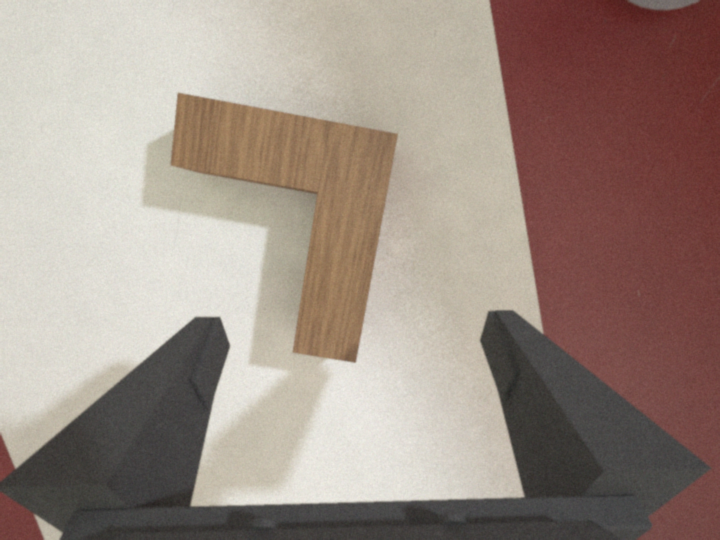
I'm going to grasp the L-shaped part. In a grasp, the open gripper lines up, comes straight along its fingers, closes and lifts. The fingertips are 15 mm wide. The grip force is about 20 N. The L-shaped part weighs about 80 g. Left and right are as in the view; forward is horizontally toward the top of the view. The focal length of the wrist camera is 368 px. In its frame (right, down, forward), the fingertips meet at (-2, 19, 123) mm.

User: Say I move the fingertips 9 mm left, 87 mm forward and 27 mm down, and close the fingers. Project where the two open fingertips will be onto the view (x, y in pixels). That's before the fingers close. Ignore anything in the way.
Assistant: (215, 81) and (447, 78)

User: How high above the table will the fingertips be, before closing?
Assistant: 41 mm

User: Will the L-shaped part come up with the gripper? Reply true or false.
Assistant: false

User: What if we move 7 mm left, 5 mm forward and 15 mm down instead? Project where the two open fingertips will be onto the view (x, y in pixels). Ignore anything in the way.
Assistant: (220, 305) and (452, 300)

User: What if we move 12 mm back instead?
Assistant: (228, 365) and (481, 359)

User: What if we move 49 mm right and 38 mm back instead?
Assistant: (372, 436) and (615, 430)

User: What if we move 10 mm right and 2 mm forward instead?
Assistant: (254, 326) and (511, 320)

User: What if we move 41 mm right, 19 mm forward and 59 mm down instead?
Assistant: (350, 256) and (526, 252)

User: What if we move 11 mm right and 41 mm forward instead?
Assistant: (253, 206) and (524, 201)

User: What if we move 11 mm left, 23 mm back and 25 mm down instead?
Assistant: (224, 366) and (434, 361)
